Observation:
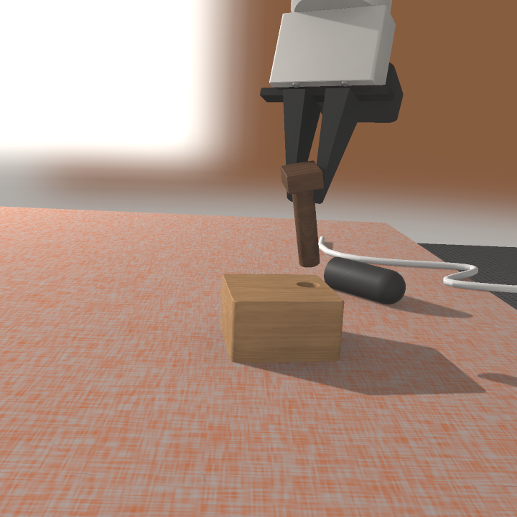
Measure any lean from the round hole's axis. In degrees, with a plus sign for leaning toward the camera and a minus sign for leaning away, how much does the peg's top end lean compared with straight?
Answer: +17°

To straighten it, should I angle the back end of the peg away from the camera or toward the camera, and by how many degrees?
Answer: Away from the camera, 17 degrees

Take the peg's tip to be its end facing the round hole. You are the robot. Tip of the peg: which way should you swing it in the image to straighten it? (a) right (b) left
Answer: b

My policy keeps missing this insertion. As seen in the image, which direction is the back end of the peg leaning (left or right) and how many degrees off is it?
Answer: Left, 8 degrees
